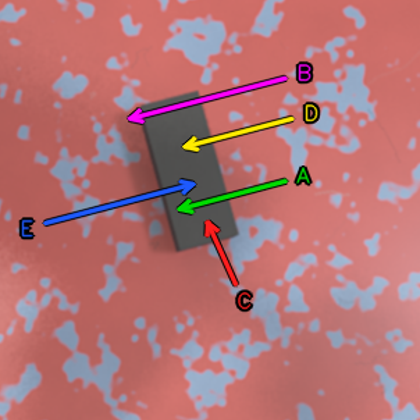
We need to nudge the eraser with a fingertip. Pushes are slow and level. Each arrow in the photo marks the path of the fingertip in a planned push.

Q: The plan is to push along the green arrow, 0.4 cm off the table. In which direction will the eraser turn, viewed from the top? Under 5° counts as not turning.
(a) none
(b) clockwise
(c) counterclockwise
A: b
